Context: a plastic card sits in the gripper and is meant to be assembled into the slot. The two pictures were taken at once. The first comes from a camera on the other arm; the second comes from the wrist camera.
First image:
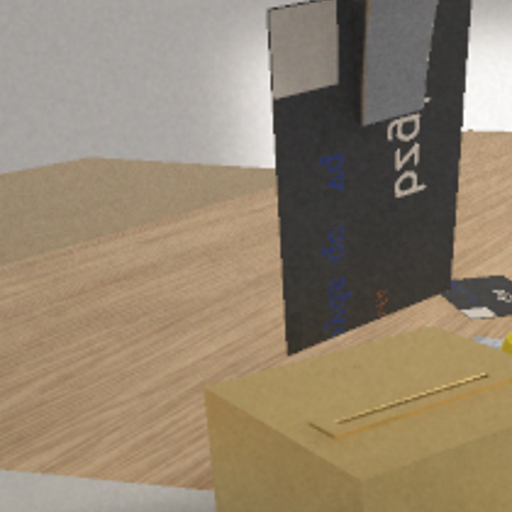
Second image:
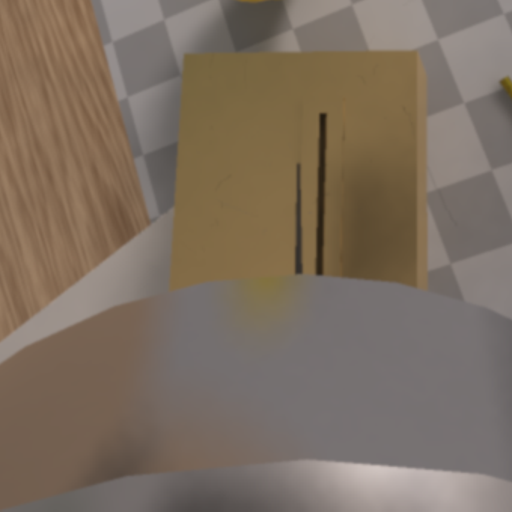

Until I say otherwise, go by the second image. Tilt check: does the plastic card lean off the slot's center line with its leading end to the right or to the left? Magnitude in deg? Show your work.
Leading end at (296, 262)
10 mm back along its center line: (296, 275)
If it were straight, that would be at (286, 269)
The difference has a component of 9.8 px to the right
At about 3.77 px/mm, that's 9.8 / 3.77 = 2.6 mm
Its rear end leans asin(2.6 / 10) = 15° that way, so its leading end points to the left
Answer: Left, 15 deg
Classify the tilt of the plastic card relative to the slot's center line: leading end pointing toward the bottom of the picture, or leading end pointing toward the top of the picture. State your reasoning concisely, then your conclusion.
Leading end at (296, 262)
10 mm back along its center line: (296, 275)
If it were straight, that would be at (286, 269)
The difference has a component of 6.2 px toward the bottom of the picture
At about 4.09 px/mm, that's 6.2 / 4.09 = 1.5 mm
Its rear end leans asin(1.5 / 10) = 9° that way, so its leading end points toward the top of the picture
Answer: Up
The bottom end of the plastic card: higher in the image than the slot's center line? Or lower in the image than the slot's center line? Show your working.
Leading end at (296, 262), slot at (320, 199)
Gap along the axis ≈ 26.0 mm
Pushed straight in, it lands at (318, 247)
Its miss has a component of 48.0 px toward the bottom of the picture
Scale that way ≈ 3.25 px/mm
Offset = 48.0 / 3.25 = 14.8 mm
Answer: Lower
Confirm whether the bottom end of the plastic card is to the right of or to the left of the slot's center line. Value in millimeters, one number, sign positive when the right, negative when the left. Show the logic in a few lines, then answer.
Leading end at (296, 262), slot at (320, 199)
Gap along the axis ≈ 26.0 mm
Pushed straight in, it lands at (318, 247)
Its miss has a component of 2.1 px to the left
Scale that way ≈ 3.07 px/mm
Offset = 2.1 / 3.07 = 0.7 mm
Answer: -0.7
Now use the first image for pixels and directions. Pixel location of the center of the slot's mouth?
(417, 397)
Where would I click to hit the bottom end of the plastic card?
(372, 321)
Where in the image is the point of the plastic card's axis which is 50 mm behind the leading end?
(375, 146)
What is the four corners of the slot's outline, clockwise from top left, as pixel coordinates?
(335, 421), (485, 373), (490, 375), (340, 423)
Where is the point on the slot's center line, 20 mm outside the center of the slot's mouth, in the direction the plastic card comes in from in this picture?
(416, 331)
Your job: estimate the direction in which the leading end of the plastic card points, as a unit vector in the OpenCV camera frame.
[-0.03, 0.78, 0.63]
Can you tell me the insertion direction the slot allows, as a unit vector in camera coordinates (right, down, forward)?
[0.02, 0.93, 0.37]
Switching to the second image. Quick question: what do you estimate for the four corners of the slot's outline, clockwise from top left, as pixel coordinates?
(319, 112), (326, 112), (322, 290), (314, 290)
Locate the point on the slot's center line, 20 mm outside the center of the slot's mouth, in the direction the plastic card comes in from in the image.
(305, 205)
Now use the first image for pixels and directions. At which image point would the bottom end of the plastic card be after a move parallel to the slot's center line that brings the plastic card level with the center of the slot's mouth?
(375, 410)
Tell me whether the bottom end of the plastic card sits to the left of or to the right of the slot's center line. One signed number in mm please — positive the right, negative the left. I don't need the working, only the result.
-11.9
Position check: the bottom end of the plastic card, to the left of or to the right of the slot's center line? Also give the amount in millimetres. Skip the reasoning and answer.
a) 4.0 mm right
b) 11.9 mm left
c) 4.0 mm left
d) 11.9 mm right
b
